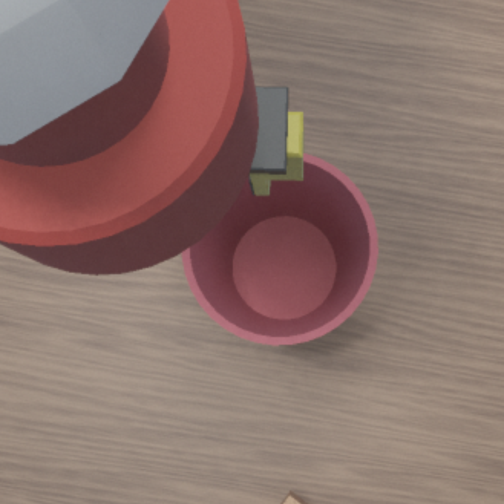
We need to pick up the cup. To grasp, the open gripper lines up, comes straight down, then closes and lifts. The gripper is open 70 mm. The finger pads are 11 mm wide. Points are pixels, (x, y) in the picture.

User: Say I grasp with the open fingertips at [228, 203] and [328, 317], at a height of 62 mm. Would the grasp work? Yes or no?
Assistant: No
